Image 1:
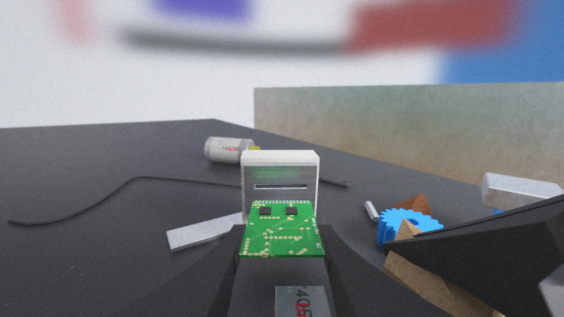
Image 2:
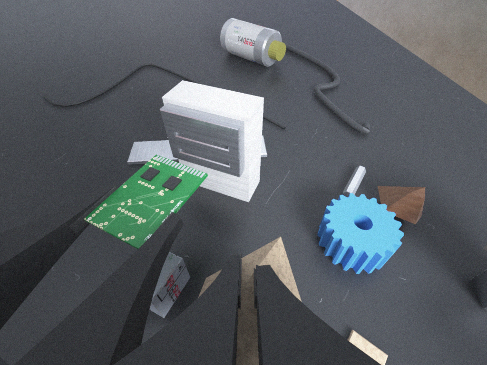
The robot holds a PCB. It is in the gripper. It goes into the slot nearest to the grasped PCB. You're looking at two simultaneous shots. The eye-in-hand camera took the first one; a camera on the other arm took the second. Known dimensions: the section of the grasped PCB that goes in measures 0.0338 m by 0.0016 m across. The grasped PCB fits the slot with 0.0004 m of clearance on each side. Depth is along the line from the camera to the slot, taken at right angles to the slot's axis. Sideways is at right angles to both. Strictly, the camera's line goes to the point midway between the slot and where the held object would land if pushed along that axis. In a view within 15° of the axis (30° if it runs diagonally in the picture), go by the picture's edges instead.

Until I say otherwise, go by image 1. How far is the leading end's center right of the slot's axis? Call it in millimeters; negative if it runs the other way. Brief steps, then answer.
Leading end at [281, 201], slot at [280, 186]
Gap along the axis ≈ 19.7 mm
Pushed straight in, it lands at [279, 188]
Its miss has a component of 1.7 px left
Scale that way ≈ 1.49 px/mm
Offset = 1.7 / 1.49 = 1.1 mm
Answer: -1.1
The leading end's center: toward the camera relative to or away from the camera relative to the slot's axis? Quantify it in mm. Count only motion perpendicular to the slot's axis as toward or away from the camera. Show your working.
Image 1: leading end at [281, 201], slot at [280, 186]
Image 2: leading end at [181, 164], slot at [200, 141]
Let g be the gap along the axis, d the offset away from image 1's camera, and s the offset to the right in image 1
s ≈ -1.2 mm
In image 1 it looks 8.7 mm out along the axis: 0.39 g + 0.92 d + 0.01 s = 8.7
In image 2 it looks 16.2 mm out along the axis: 0.77 g + 0.43 d - 0.47 s = 16.2
Solving: g = 19.7 mm, d = 1.1 mm
Answer: away, 1.1 mm
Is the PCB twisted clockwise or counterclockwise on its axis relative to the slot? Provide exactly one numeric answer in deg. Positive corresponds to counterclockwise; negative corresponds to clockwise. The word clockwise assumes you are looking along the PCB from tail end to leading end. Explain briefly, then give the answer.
Across its leading end, its midline runs from [253, 201] to [310, 201]
Matched to the slot, that would run from [253, 201] to [310, 202]
So it's rolled about 1° counterclockwise
Answer: 1
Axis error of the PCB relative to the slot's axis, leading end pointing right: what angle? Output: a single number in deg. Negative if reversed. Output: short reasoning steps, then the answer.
Leading end at [281, 201]
30 mm back along its center line: [281, 230]
If it were straight, that would be at [287, 229]
The difference has a component of 5.2 px left
At about 2.14 px/mm, that's 5.2 / 2.14 = 2.4 mm
Its tail end leans asin(2.4 / 30) = 5° that way, so its leading end points right
Answer: 5
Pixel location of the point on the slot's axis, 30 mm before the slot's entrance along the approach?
[285, 207]
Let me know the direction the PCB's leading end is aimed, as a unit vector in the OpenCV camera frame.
[0.00, -0.27, 0.96]
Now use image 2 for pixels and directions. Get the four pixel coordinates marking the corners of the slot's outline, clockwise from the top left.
[174, 132], [227, 147], [227, 150], [175, 135]
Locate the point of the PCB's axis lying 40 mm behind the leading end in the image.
[126, 220]
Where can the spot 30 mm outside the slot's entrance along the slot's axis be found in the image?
[171, 176]
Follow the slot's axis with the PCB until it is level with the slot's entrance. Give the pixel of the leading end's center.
[199, 142]
